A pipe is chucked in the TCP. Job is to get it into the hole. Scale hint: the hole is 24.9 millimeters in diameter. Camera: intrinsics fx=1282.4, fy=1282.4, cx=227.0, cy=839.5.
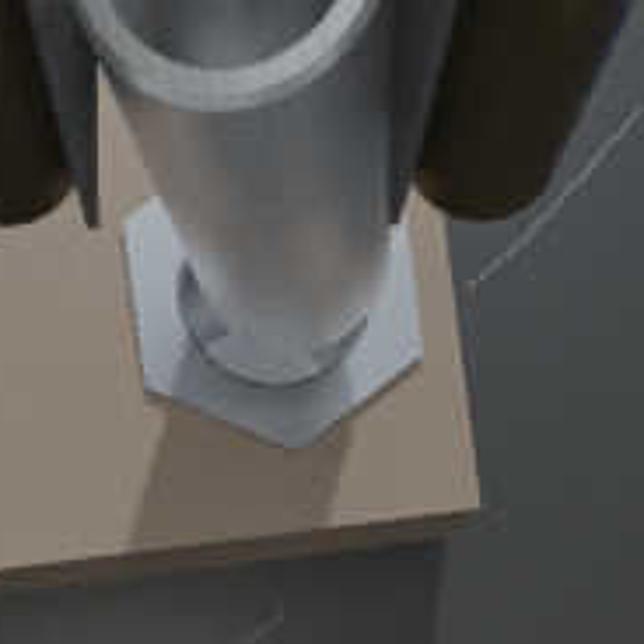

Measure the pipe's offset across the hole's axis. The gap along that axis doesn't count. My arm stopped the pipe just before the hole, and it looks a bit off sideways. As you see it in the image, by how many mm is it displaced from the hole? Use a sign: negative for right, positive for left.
-1.1 mm

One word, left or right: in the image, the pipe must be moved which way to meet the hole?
left

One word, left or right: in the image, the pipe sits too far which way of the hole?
right

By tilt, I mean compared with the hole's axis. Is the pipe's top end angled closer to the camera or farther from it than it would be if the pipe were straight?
It's angled closer to the camera.

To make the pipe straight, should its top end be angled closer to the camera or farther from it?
It should be angled farther from the camera.

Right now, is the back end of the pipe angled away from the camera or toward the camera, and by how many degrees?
Toward the camera, 7 degrees

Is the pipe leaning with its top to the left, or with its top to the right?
Top to the left

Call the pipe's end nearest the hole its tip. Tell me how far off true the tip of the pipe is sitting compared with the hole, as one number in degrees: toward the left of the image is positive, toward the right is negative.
-9°

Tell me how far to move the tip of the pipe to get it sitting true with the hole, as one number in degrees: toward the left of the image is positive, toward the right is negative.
9°
